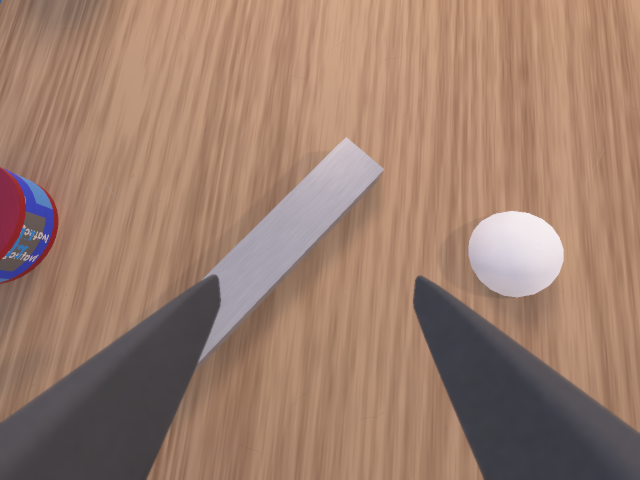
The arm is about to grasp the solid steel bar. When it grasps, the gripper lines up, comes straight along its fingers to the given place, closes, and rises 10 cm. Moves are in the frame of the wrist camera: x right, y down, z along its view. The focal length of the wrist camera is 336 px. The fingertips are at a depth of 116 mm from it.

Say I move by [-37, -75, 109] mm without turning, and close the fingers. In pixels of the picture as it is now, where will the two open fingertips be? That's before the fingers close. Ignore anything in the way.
[212, 153] and [313, 154]

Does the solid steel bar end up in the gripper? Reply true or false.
false
